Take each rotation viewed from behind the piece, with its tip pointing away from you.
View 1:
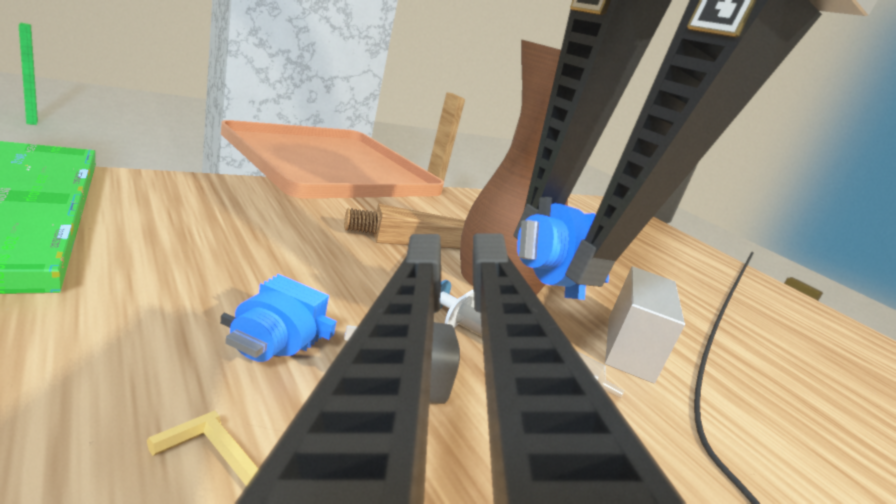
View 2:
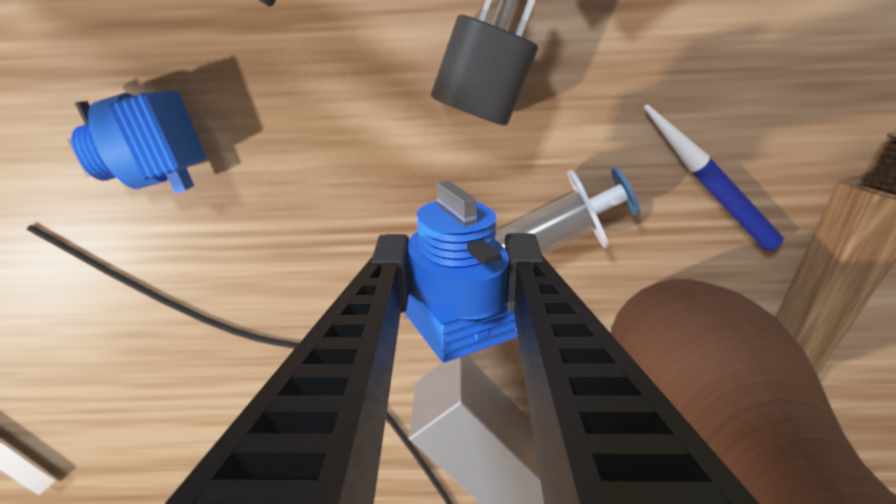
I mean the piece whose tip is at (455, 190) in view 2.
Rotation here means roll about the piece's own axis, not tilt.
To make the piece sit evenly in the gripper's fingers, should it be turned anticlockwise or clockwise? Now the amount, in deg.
Anticlockwise, 28°

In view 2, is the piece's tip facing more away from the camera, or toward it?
Toward

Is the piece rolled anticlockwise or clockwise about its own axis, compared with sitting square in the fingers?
Clockwise
